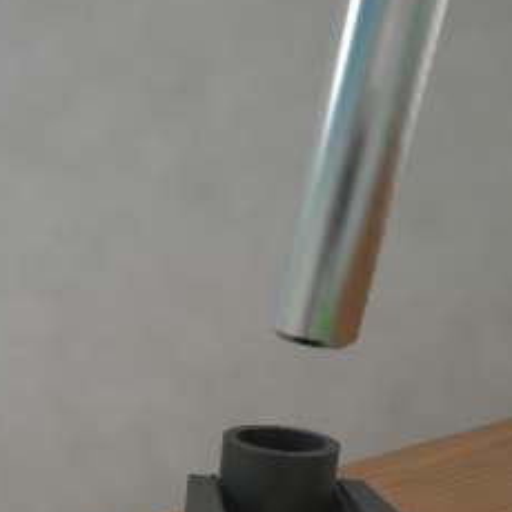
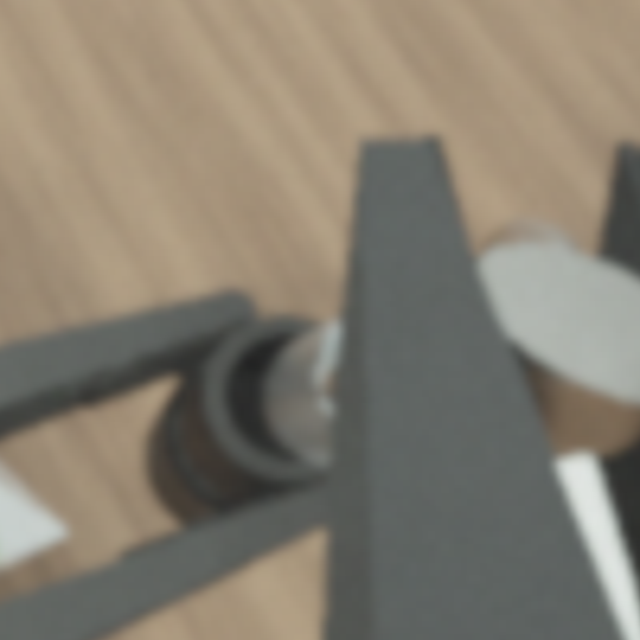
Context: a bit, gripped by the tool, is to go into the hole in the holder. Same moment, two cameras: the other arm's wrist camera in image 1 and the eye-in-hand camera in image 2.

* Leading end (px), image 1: (310, 340)
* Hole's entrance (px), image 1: (280, 439)
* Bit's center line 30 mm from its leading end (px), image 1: (380, 52)
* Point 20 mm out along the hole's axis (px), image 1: (301, 272)
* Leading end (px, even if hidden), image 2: (327, 398)
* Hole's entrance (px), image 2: (287, 396)
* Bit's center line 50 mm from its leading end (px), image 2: (440, 367)
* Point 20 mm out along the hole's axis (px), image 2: (327, 358)
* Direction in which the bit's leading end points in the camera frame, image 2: [0.03, 0.17, 0.99]
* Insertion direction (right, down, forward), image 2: [-0.02, 0.27, 0.96]
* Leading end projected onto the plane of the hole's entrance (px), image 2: (303, 418)
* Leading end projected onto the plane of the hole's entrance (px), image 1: (297, 438)
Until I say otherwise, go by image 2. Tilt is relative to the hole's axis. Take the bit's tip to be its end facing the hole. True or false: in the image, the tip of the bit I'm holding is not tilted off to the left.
True
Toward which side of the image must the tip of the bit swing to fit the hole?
Left
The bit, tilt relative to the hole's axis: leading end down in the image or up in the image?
Up
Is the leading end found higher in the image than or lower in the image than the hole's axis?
Lower
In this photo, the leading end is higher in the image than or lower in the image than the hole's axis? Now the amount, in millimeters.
Lower, 1.9 mm
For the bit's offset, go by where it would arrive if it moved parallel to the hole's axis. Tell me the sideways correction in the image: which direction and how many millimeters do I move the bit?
Left, 1.3 mm
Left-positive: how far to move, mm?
1.3 mm
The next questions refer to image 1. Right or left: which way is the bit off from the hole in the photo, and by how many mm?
Right, 2.0 mm
